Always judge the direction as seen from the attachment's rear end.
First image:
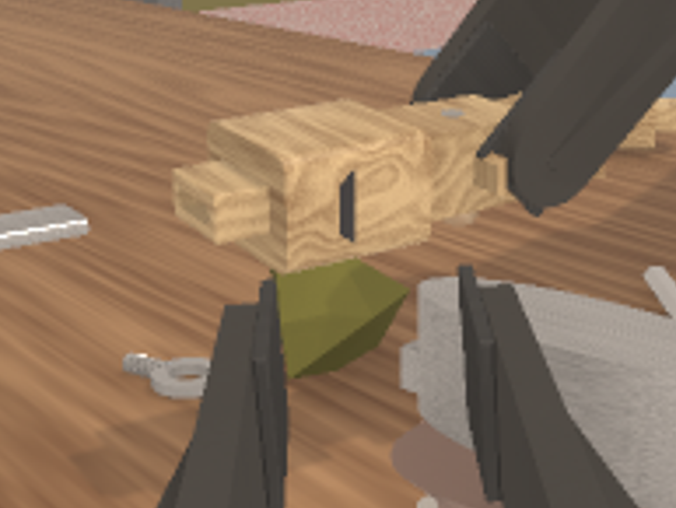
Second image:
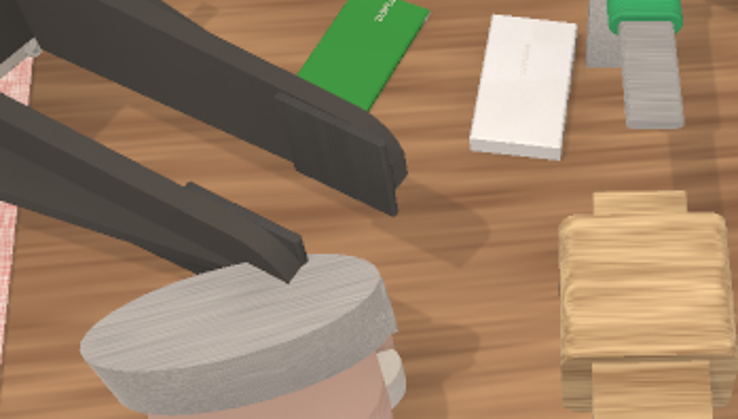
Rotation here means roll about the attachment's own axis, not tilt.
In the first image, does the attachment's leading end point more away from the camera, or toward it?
toward
